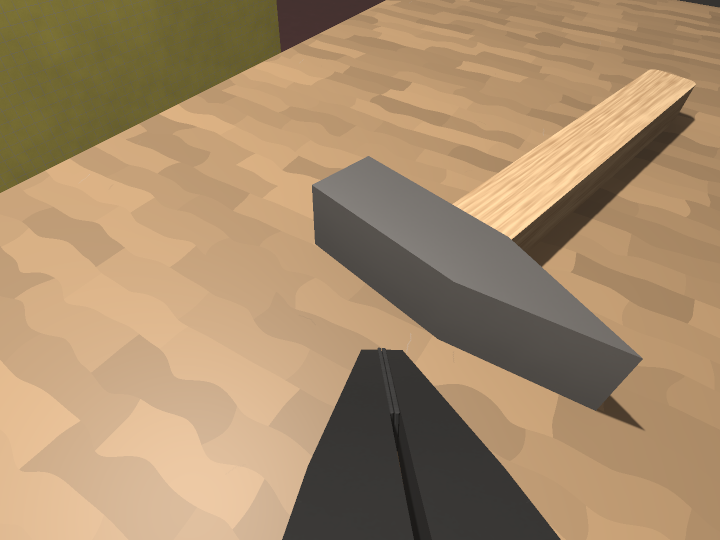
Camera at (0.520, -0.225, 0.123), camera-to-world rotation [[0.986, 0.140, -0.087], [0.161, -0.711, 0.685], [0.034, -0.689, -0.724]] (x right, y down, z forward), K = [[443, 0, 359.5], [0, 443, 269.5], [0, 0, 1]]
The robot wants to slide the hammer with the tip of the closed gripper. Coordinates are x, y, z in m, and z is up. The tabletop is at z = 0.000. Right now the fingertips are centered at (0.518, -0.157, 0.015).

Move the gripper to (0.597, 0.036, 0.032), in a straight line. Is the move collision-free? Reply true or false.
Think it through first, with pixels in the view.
Path of the gripper's tip: (380, 362) to (574, 62)
Height above the table: 0.015 m to 0.032 m
After 0.024 m, a finger hits the hammer at (439, 290).
Answer: false

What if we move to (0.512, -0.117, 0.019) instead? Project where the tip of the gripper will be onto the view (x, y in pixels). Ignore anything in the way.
(379, 251)

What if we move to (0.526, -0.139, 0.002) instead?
(408, 340)

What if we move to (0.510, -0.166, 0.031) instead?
(348, 352)

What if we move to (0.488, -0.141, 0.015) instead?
(290, 304)

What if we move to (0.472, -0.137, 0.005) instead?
(251, 308)
